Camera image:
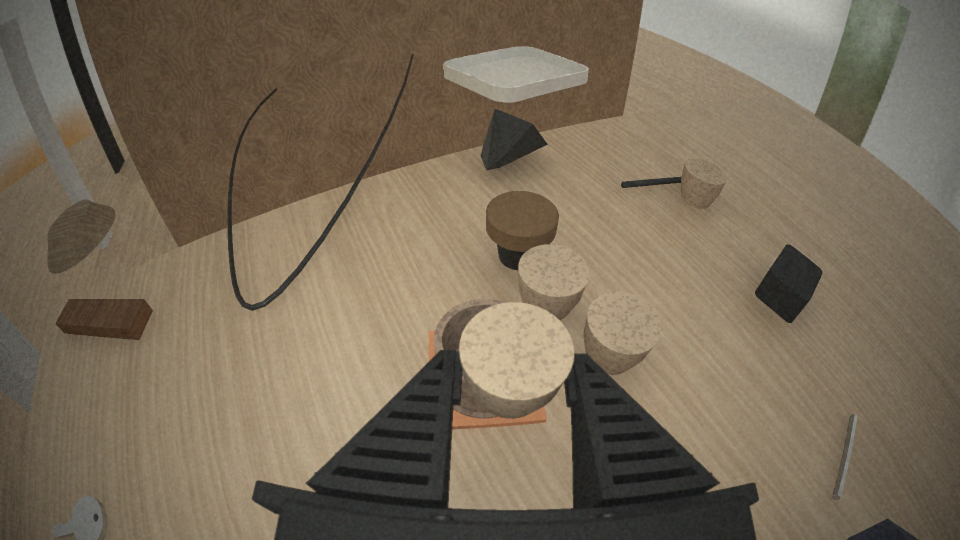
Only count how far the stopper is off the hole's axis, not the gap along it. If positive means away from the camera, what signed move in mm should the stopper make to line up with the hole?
+21.0 mm
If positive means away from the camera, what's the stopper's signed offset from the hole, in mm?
-21.0 mm
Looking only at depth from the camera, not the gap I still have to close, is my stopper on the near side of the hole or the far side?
It's on the near side.
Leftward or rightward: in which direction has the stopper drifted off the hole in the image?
Rightward
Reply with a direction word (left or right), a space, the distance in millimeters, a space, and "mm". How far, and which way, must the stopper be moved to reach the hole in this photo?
left 10.1 mm
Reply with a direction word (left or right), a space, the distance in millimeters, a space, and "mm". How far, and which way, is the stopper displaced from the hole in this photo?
right 10.1 mm
